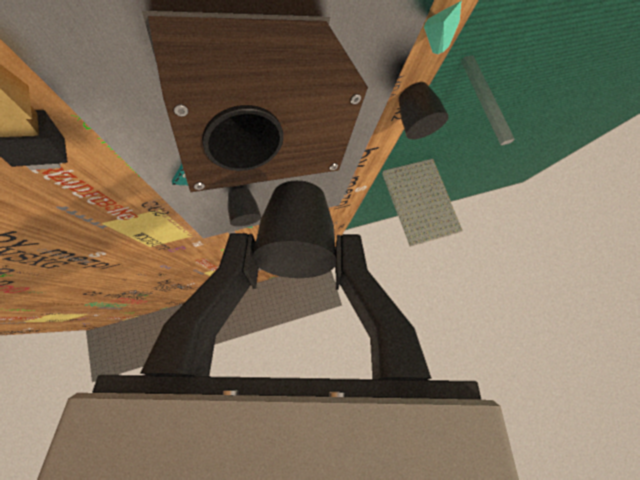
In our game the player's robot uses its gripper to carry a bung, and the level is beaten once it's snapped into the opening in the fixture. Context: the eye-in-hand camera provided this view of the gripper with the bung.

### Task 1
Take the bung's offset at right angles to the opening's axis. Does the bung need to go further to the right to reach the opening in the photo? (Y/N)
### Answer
N
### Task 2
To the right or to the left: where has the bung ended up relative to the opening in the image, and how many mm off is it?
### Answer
To the right, 16 mm
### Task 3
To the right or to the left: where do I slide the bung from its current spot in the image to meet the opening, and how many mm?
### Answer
To the left, 16 mm
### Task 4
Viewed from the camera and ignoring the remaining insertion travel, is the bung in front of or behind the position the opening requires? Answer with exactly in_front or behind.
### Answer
behind
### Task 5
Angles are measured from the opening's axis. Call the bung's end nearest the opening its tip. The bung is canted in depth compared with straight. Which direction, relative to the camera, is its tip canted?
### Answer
Away from the camera
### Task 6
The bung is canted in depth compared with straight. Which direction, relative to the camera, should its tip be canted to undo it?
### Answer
Toward the camera
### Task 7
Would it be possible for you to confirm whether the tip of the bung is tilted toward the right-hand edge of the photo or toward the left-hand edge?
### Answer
It is tilted toward the right-hand edge.
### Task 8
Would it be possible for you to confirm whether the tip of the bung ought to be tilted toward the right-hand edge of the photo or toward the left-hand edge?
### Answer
It ought to be tilted toward the left-hand edge.
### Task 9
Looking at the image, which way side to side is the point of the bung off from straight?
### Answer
Right
